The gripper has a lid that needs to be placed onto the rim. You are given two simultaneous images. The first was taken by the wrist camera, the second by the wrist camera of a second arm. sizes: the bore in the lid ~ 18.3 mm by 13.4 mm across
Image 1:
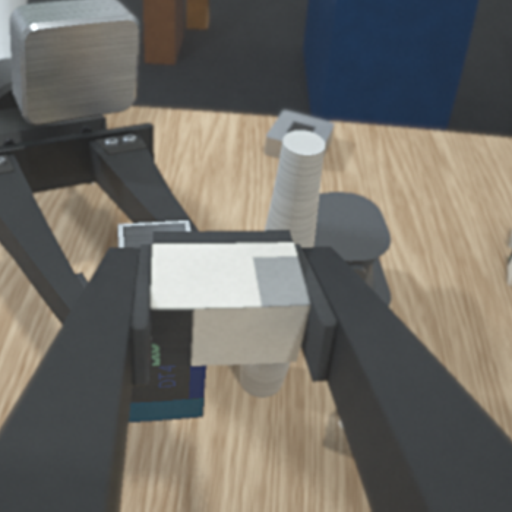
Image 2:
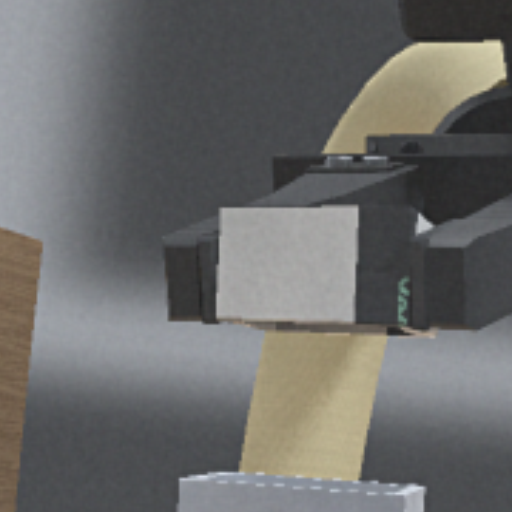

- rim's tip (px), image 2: (308, 482)
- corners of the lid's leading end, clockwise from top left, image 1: (154, 289), (280, 287), (296, 363), (152, 366)
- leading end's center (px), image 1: (221, 325)

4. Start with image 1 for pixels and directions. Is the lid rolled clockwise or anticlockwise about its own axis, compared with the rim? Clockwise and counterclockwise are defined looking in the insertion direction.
clockwise
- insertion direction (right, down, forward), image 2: [-0.05, 0.99, 0.09]
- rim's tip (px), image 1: (155, 238)

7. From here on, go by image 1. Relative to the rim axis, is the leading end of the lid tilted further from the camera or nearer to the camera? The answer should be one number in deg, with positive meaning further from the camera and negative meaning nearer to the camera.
0

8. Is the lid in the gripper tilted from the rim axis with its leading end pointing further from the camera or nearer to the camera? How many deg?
0°

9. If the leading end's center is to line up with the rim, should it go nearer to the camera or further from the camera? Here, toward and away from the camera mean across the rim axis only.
further
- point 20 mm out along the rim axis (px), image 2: (320, 229)
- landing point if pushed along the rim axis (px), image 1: (216, 381)
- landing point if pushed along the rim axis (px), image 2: (323, 458)
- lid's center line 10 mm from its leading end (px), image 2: (334, 244)
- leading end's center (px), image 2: (330, 328)
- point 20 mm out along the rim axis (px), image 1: (154, 165)
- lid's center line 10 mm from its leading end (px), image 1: (225, 281)
